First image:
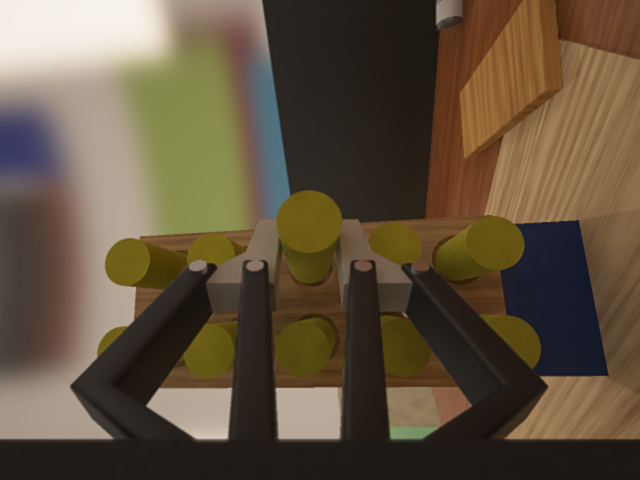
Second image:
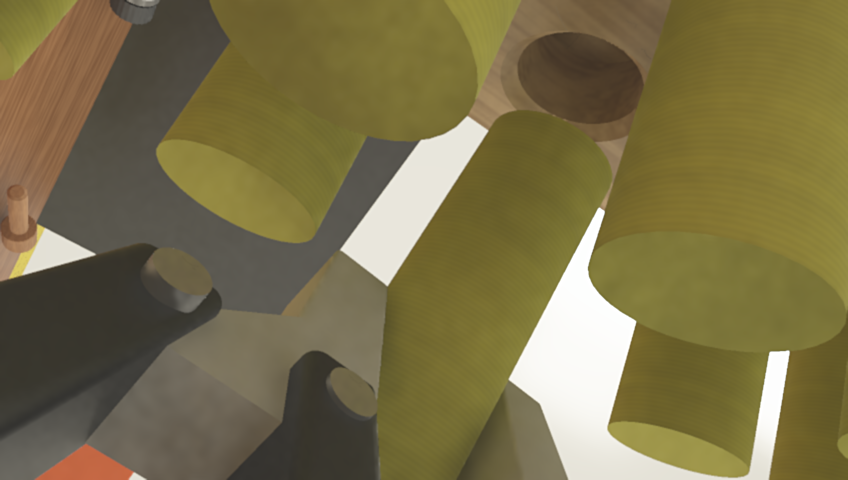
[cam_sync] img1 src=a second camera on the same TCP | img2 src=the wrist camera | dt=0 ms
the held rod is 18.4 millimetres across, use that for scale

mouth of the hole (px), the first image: [312, 266]
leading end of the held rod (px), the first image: [309, 262]
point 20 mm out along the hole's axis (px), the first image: [306, 260]
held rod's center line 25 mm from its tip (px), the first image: [309, 248]
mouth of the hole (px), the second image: [574, 91]
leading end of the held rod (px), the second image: [548, 158]
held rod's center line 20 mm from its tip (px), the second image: [481, 273]
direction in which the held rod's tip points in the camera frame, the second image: [0.50, -0.78, 0.37]
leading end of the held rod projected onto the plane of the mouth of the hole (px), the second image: [573, 91]
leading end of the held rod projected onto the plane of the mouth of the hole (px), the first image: [312, 266]
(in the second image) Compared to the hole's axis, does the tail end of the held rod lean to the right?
no
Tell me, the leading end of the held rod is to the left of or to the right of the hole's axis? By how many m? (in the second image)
0.000 m
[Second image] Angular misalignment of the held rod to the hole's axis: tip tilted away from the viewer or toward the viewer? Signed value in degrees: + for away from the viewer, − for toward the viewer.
0
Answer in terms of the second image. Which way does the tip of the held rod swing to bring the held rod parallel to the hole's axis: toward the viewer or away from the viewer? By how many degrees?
0 deg
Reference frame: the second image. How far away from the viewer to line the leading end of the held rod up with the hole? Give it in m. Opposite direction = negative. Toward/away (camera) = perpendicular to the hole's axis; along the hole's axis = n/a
0.000
